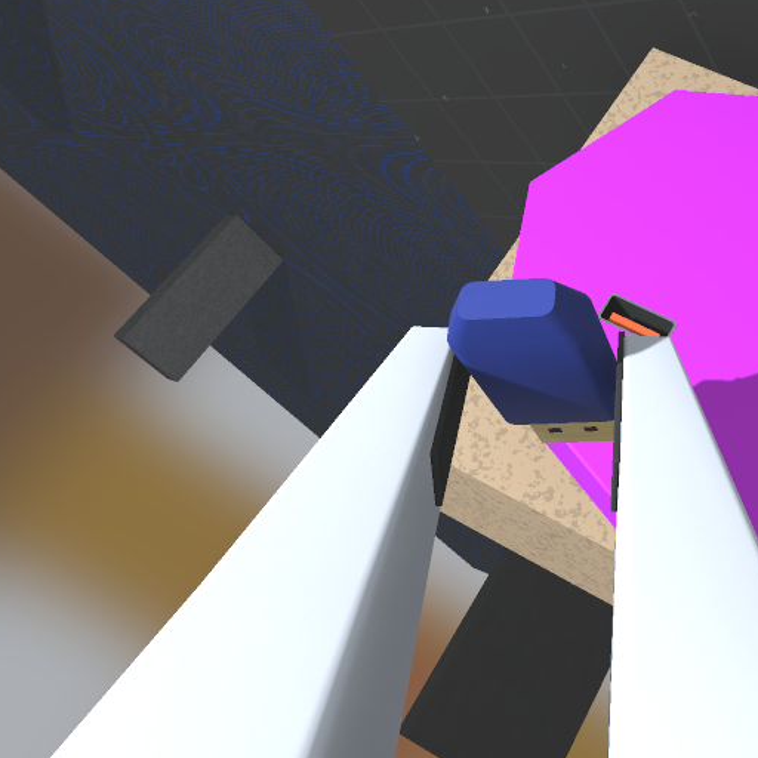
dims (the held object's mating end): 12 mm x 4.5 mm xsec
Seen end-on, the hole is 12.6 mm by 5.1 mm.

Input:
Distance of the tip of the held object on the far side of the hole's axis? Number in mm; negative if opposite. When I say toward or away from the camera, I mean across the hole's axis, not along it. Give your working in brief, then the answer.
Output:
Tip at (581,428), hole at (637,320)
Gap along the axis ≈ 14.4 mm
Pushed straight in, it lands at (584,461)
Its miss has a component of 138.4 px nearer to the camera
Scale that way ≈ 5.43 px/mm
Offset = 138.4 / 5.43 = 25.5 mm
So: -25.5

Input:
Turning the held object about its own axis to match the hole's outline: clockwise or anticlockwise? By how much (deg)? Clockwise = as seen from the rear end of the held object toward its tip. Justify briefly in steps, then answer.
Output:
Across its tip, its midline runs from (543,429) to (620,426)
Matched to the hole, that would run from (548,413) to (616,443)
So it's rolled about 26° anticlockwise
So: Clockwise, 26 degrees

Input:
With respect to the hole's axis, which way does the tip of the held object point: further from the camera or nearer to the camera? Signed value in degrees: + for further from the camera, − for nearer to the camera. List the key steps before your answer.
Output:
Tip at (581,428)
30 mm back along its center line: (533,345)
If it were straight, that would be at (573,339)
The difference has a component of 2.9 px nearer to the camera
At about 7.18 px/mm, that's 2.9 / 7.18 = 0.4 mm
Its rear end leans asin(0.4 / 30) = 1° that way, so its tip points further from the camera
So: 1

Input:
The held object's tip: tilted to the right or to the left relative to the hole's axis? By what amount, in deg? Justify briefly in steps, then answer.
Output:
Tip at (581,428)
30 mm back along its center line: (533,345)
If it were straight, that would be at (573,339)
The difference has a component of 39.7 px to the left
At about 7.96 px/mm, that's 39.7 / 7.96 = 5.0 mm
Its rear end leans asin(5.0 / 30) = 10° that way, so its tip points to the right
So: Right, 10 degrees
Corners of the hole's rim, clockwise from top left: (613,294), (674,323), (662,346), (599,316)
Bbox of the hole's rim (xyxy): [599, 294, 674, 346]
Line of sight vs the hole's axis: 27 degrees
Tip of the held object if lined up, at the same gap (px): (638,280)
